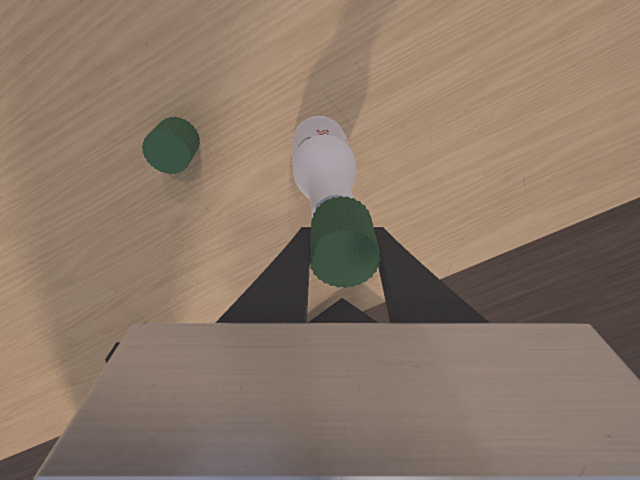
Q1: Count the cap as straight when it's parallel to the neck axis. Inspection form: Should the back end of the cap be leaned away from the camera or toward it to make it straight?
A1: The back end should be leaned 4.3° away from the camera.
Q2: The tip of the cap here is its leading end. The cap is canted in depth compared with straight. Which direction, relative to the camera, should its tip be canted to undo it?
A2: Toward the camera
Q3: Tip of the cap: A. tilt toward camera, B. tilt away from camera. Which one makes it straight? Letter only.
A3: A
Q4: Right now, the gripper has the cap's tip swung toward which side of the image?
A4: Right
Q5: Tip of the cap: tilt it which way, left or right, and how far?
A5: 4.5° to the left
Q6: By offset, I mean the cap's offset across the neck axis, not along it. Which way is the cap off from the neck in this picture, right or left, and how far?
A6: Right, 2 mm
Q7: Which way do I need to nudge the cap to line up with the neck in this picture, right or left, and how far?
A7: Left, 2 mm
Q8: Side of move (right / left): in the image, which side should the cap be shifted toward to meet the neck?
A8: Left
